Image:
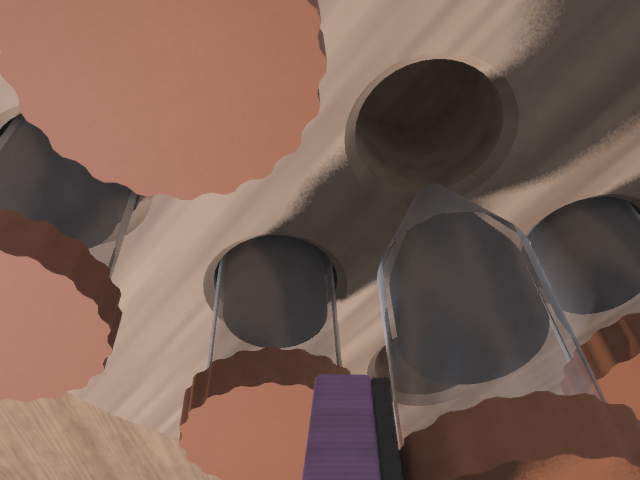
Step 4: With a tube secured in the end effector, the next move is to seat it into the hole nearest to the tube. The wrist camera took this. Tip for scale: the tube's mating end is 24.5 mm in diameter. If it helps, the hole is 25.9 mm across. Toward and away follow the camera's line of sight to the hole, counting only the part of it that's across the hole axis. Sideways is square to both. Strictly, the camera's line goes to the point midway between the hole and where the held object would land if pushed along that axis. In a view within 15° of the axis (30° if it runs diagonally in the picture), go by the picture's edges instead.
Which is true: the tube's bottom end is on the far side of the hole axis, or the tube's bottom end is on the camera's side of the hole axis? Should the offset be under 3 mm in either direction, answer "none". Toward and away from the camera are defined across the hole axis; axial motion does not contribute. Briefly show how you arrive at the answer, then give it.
Tip at [431, 197], hole at [431, 136]
Gap along the axis ≈ 0.3 mm
Pushed straight in, it lands at [431, 196]
Its miss has a component of 57.2 px away from the camera
Scale that way ≈ 4.57 px/mm
Offset = 57.2 / 4.57 = 12.5 mm
Answer: Far side
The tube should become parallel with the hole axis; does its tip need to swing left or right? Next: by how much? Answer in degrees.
1° left
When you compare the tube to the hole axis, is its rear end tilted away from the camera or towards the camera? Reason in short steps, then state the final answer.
If it were straight, the tube would be seen about 38° from end-on
It's seen about 35° from end-on
Its rear end leans 38 - 35 = 3° towards the camera, so its tip points away from the camera
Answer: Towards
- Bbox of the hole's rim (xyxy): [356, 64, 506, 197]
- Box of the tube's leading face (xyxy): [415, 183, 448, 211]
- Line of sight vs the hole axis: 32°
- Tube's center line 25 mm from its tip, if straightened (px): [463, 292]
